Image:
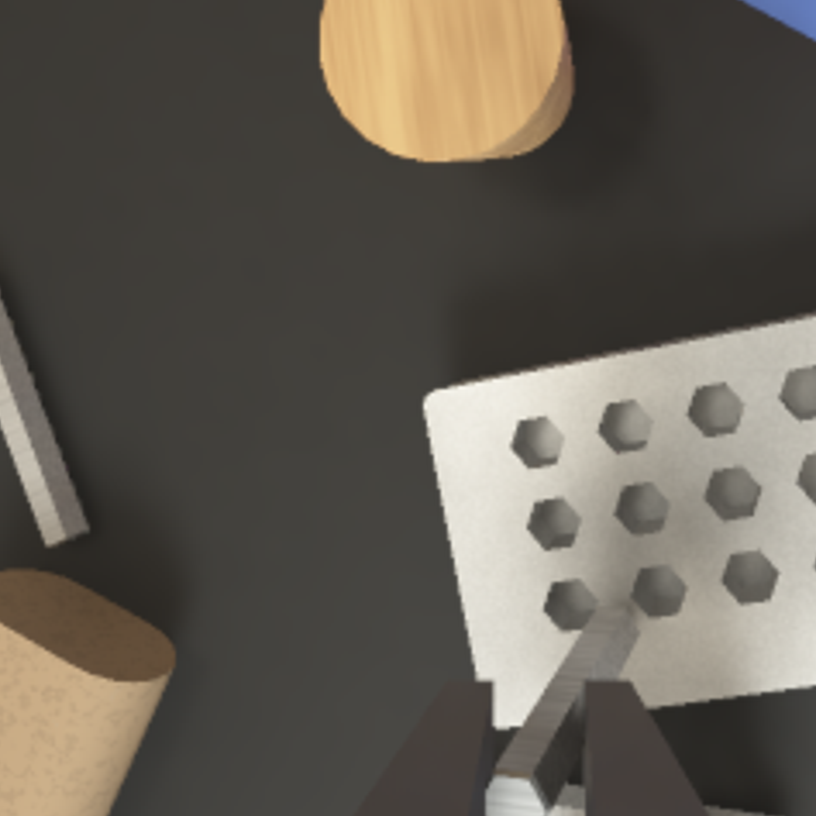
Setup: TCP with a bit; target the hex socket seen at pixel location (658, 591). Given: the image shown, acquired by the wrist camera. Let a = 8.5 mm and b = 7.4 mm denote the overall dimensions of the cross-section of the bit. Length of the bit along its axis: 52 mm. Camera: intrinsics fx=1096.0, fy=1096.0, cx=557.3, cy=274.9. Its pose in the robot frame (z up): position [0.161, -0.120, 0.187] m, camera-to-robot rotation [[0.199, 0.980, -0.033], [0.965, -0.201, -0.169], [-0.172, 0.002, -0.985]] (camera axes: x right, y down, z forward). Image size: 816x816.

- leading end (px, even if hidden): (613,629)
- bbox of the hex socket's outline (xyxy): [631, 564, 686, 618]
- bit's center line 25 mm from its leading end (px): (573,698)
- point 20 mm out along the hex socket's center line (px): (647,632)
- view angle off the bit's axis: 23°
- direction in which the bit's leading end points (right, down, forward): [0.25, -0.04, 0.97]
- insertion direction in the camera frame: [0.17, 0.00, 0.99]
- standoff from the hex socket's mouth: 6.5 mm
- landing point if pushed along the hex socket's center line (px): (618,616)
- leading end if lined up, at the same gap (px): (655,603)
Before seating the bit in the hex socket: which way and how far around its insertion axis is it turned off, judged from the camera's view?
clockwise 12°
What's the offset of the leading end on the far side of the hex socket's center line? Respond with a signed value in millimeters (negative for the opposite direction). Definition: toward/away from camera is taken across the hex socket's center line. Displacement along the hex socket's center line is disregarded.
+6.1
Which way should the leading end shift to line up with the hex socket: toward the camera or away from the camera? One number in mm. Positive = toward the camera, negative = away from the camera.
+6.1
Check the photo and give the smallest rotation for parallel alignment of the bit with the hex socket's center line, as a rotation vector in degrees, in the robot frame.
[-5, -1, 0]
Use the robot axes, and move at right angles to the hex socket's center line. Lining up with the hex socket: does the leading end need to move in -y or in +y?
+y
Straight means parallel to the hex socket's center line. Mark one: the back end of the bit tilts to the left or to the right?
left
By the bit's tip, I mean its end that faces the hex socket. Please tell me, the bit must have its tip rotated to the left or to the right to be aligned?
To the left.
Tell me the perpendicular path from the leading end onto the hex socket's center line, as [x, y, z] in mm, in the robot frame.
[-2.9, 7.2, 0.0]
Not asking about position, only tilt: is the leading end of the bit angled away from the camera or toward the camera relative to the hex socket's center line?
toward
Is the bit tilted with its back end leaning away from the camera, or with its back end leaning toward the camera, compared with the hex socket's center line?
away
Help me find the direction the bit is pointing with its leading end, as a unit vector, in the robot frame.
[-0.03, 0.09, -1.00]
